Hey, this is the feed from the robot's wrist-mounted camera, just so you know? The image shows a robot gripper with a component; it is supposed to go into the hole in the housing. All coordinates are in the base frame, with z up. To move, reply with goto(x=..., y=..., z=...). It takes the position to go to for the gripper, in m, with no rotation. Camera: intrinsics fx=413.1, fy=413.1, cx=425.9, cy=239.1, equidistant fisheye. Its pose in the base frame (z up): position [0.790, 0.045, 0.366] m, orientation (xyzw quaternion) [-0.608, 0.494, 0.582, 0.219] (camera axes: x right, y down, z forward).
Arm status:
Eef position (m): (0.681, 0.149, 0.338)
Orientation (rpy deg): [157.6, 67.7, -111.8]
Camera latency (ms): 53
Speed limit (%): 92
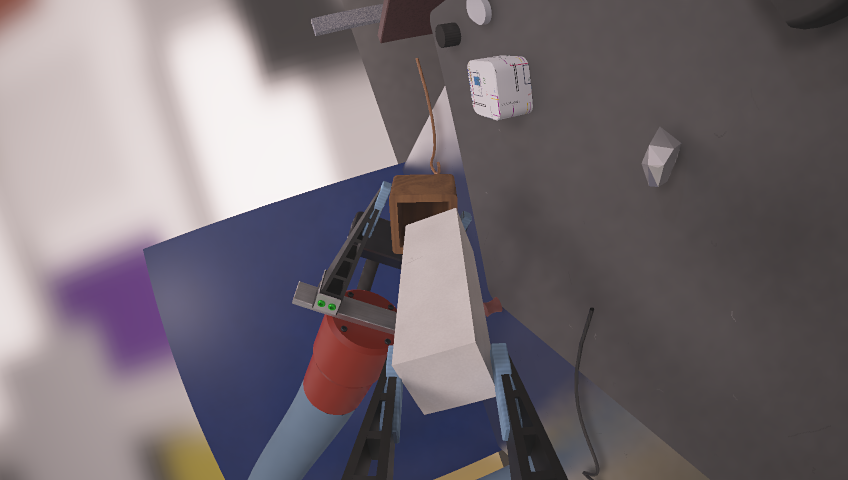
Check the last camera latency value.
53 ms
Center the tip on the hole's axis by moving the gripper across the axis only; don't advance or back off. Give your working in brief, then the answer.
Now at (0.681, 0.149, 0.338)
Move by (0.004, 0.003, 0.008)
x: 0.681 + 0.004 = 0.685
y: 0.149 + 0.003 = 0.152
z: 0.338 + 0.008 = 0.346
=> goto(x=0.685, y=0.152, z=0.346)
